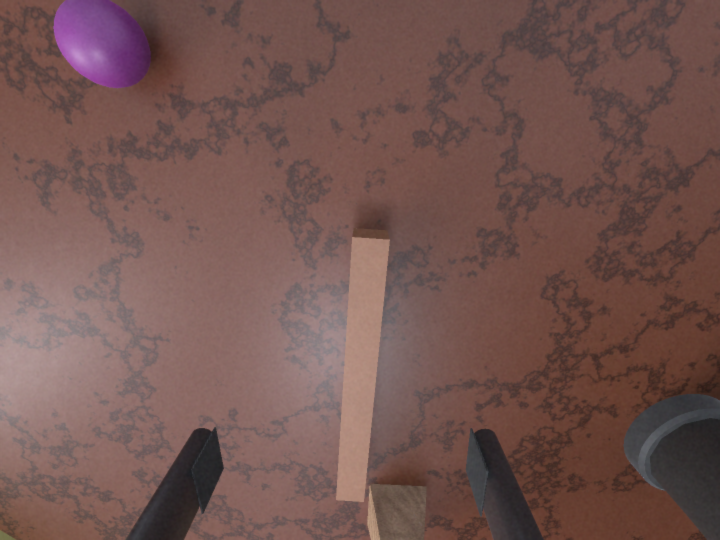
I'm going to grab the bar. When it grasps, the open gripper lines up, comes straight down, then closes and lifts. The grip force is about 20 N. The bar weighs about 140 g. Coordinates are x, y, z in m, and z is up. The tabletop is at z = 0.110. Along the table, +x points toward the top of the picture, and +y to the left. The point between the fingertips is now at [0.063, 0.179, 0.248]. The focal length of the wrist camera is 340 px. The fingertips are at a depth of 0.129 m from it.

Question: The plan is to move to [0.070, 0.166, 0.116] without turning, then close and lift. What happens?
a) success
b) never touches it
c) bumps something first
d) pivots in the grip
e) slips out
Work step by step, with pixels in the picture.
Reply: Open fingertips: [308, 295] and [435, 294]
Their height above the table: 0.006 m
Way in: clear.
The fingers overlap it by 0.022 m from their tips.
Width at the pads: 0.026 m
Once gripped, the pads press on it about 5° from head-on.
Weight: about 140 g
Center of mass: [359, 377], 0.068 m horizontally from the middle of where it's gripped
The pads can hold that.
Answer: a

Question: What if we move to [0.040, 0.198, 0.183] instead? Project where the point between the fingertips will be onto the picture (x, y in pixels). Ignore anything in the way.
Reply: [317, 386]

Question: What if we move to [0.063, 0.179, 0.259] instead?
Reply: [340, 473]

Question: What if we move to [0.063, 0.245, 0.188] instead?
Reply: [230, 356]

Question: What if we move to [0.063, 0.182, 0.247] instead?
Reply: [334, 445]

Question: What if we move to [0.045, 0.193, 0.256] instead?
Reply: [304, 503]

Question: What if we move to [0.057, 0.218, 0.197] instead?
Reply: [275, 376]
